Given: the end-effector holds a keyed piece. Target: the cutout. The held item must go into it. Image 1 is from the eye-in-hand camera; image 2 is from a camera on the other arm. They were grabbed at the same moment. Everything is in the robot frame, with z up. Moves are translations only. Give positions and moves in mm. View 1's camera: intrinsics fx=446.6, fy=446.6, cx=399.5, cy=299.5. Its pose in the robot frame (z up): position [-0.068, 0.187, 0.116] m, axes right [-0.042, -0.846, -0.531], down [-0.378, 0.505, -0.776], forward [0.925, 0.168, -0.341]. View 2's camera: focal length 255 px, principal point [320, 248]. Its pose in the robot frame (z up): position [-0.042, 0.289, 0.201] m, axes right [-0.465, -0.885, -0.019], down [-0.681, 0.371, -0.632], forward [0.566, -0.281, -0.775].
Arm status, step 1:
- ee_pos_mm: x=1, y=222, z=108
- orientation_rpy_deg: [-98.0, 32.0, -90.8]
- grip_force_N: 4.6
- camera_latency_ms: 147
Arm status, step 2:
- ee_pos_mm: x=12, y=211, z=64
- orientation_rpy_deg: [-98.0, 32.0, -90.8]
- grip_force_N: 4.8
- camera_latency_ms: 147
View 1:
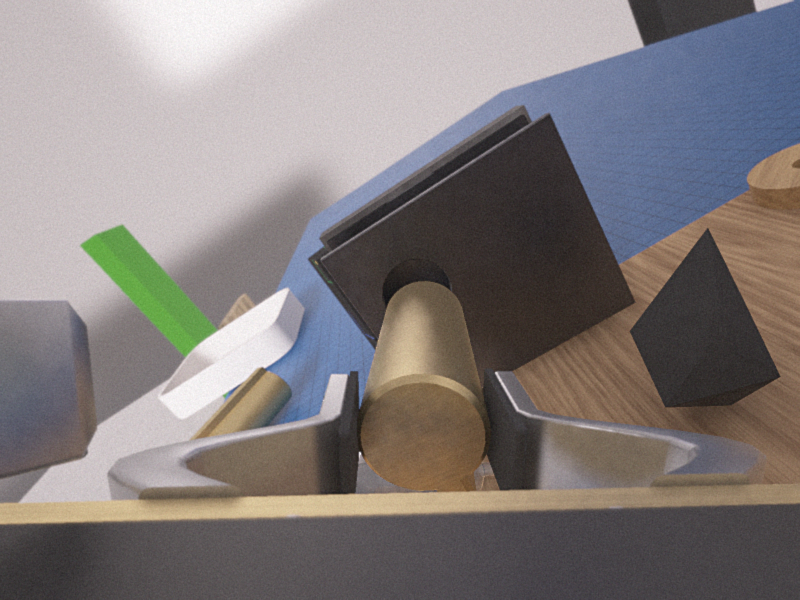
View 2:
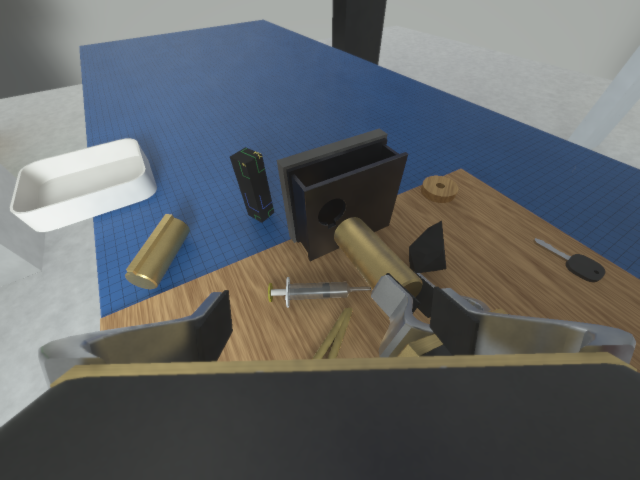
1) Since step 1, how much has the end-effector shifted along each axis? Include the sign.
x=11, y=-11, z=-44

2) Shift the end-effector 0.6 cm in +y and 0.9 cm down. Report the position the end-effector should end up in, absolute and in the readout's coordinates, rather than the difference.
x=12, y=217, z=55

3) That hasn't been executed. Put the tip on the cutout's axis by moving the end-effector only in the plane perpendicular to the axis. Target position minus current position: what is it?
x=0, y=0, z=0
